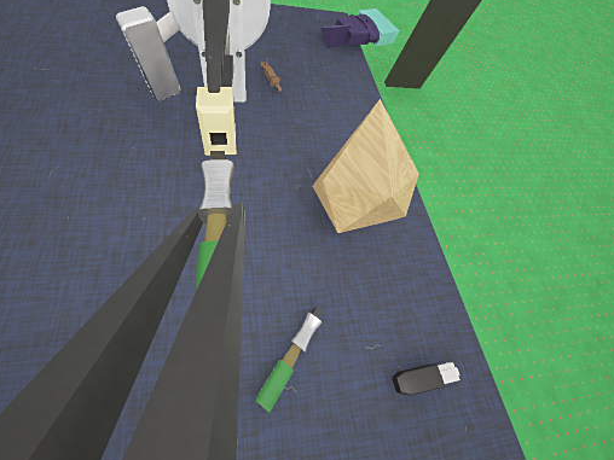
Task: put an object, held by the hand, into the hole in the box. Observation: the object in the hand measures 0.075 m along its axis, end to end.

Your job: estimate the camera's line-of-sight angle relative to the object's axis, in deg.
45 degrees

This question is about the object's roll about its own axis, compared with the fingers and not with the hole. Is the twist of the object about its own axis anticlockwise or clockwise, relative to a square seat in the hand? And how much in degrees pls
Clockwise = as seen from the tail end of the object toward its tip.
Unclear from this view: somewhere between 24 degrees clockwise and 5 degrees anticlockwise. I'd look again from closer, or from another side.

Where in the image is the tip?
[218, 155]

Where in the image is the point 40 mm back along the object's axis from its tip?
[216, 233]

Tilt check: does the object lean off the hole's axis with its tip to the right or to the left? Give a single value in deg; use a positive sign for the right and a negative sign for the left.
0

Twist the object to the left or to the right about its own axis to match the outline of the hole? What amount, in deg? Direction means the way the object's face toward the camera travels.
Unclear from this view: somewhere between 15 degrees left and 14 degrees right. A closer look or another angle would help.

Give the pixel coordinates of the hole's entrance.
[218, 139]

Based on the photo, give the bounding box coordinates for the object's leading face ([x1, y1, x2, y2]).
[210, 150, 225, 160]

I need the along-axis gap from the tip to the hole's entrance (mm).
11 mm

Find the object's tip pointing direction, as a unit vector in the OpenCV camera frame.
[-0.11, -0.80, 0.59]

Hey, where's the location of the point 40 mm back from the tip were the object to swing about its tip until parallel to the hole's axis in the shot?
[216, 233]

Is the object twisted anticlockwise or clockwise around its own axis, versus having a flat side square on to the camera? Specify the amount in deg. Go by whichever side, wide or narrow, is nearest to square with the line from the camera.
Can't tell exactly from this view: somewhere between 13 degrees clockwise and 17 degrees anticlockwise. I'd look again from closer, or from another side.

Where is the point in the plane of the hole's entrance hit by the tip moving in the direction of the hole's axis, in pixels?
[218, 138]
